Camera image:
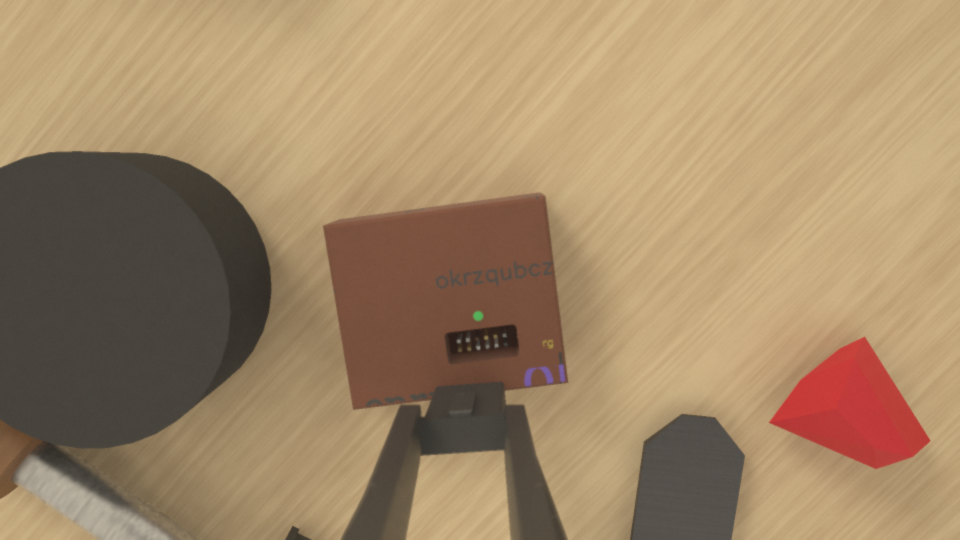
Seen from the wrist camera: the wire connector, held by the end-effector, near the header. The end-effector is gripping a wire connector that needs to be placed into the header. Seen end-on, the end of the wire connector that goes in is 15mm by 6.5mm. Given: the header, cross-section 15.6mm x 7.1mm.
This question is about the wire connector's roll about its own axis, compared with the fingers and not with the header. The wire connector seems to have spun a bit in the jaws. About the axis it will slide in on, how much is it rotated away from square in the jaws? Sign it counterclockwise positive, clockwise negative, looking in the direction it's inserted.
5°
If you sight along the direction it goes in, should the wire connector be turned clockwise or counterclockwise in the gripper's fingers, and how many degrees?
Clockwise, 5 degrees
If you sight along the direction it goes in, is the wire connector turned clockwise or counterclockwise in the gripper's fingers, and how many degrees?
Counterclockwise, 5 degrees
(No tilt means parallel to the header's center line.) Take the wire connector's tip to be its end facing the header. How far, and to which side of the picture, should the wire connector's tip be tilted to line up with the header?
2° to the left
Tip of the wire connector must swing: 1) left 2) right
1
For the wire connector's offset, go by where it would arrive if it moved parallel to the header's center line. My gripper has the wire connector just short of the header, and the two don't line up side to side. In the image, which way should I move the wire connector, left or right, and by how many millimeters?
Right, 2 mm
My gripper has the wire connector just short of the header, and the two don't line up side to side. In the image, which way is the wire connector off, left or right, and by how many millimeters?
Left, 2 mm
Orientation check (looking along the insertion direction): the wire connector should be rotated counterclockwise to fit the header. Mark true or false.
True
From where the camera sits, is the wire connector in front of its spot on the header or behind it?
behind
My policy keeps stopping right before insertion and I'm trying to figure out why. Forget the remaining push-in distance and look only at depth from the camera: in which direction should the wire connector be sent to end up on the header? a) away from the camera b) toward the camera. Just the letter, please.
b
